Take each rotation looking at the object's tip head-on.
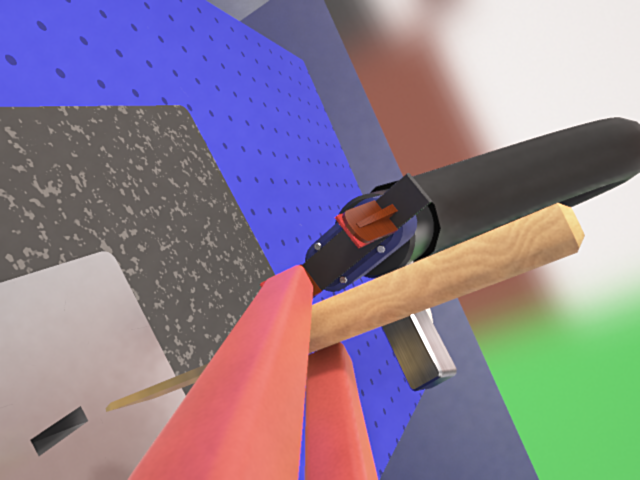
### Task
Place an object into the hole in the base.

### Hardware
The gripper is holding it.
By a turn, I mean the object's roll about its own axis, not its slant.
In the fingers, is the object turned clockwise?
no
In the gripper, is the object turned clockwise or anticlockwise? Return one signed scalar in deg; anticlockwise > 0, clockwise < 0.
27
